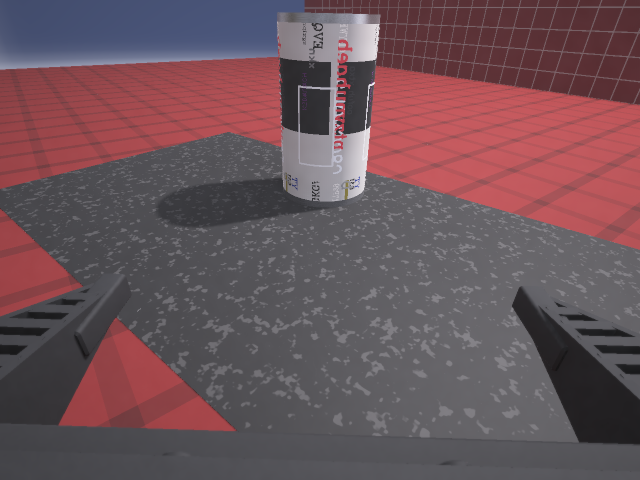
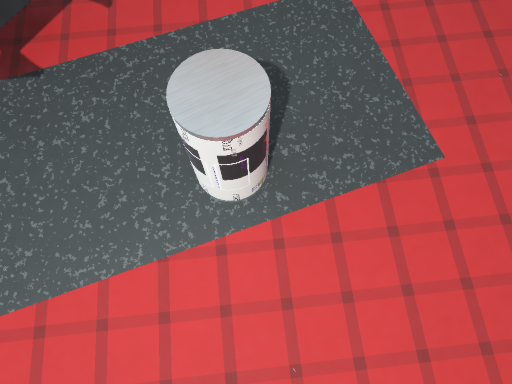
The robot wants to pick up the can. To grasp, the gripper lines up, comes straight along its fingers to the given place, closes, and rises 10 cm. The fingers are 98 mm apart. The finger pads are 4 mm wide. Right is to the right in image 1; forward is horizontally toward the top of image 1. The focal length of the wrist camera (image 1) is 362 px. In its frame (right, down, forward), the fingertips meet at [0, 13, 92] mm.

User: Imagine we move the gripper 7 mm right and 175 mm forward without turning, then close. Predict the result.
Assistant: A finger catches its edge, and pushes it aside.
